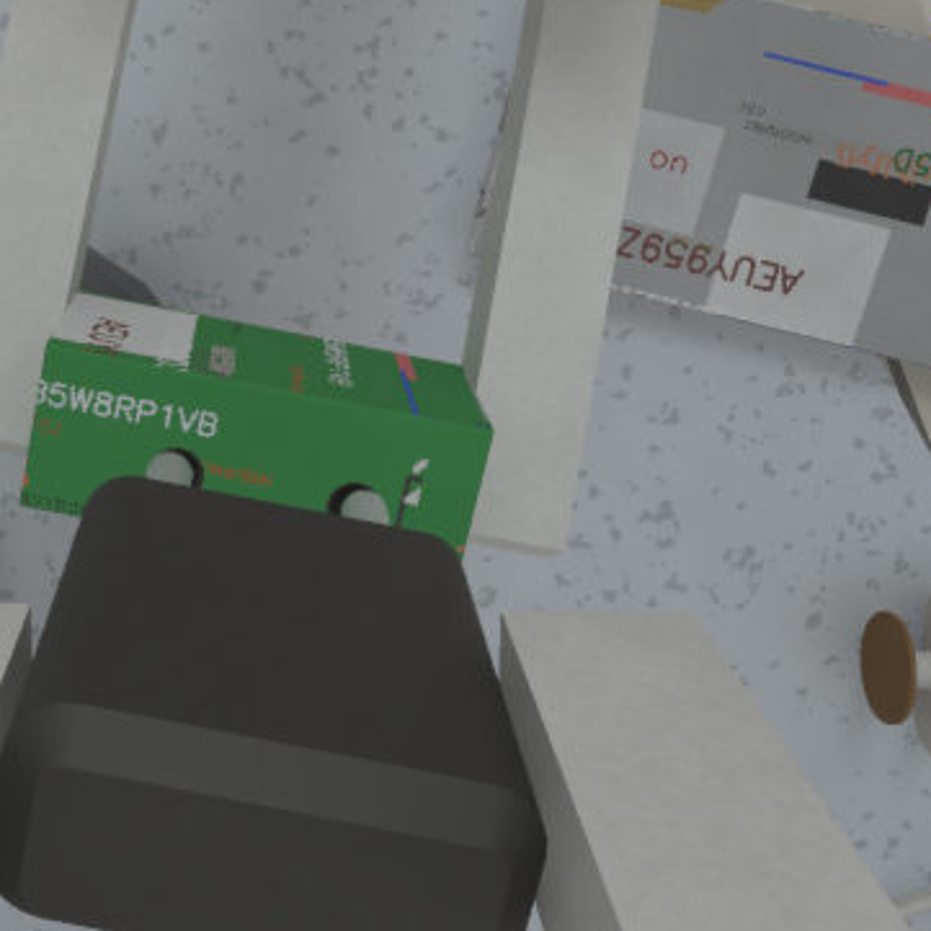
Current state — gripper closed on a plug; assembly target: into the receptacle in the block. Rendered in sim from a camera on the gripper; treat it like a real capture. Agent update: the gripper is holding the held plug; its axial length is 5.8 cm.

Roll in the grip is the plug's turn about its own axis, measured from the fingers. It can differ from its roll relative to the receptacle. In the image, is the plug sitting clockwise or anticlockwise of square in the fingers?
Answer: clockwise
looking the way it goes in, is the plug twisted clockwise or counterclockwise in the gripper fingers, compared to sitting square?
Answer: clockwise
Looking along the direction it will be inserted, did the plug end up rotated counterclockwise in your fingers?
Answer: No
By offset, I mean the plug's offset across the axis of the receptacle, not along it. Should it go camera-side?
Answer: No.
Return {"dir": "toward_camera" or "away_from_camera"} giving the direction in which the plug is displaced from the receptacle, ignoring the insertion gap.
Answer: {"dir": "toward_camera"}
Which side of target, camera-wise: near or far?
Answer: Near.
